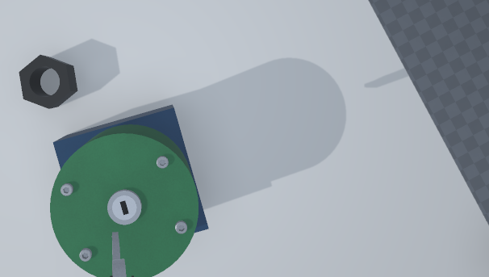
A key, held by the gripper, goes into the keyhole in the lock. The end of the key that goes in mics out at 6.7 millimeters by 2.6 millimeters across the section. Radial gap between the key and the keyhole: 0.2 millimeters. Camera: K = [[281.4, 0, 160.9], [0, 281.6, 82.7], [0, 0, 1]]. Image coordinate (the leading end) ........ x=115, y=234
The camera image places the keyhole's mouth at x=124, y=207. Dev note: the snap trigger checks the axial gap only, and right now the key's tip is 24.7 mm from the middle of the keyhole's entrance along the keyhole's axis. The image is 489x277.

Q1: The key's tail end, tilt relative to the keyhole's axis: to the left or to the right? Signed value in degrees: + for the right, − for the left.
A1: +10
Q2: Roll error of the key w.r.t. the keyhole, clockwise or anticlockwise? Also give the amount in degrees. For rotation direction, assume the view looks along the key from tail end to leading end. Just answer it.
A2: clockwise, 16 deg
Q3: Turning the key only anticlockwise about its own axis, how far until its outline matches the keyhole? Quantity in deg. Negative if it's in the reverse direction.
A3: +16
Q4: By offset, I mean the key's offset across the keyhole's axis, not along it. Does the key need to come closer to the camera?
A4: Yes.
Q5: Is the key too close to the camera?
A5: No.
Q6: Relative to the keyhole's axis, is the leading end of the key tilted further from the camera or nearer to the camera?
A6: further
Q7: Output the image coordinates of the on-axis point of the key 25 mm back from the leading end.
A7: x=117, y=269
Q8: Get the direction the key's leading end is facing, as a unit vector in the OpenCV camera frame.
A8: [-0.19, 0.04, 0.98]
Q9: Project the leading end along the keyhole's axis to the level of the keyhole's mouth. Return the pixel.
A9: x=122, y=208
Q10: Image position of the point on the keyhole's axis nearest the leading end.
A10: x=116, y=233
